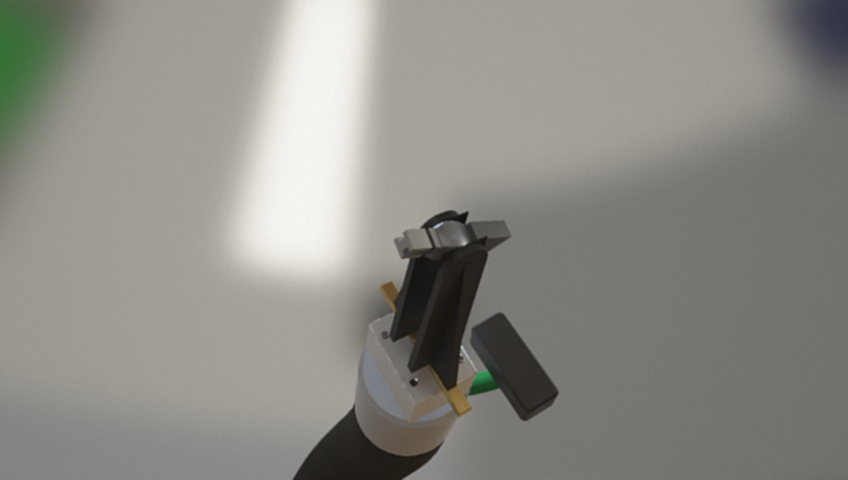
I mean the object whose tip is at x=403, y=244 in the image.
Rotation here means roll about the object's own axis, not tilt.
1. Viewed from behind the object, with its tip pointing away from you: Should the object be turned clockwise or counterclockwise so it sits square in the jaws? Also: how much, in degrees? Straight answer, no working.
clockwise, 15 degrees

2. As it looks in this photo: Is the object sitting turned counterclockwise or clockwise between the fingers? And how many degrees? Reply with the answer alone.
clockwise, 15 degrees

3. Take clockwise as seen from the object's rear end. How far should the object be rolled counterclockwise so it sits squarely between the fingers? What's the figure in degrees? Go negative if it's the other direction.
-15

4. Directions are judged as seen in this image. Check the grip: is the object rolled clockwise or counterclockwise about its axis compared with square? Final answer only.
clockwise
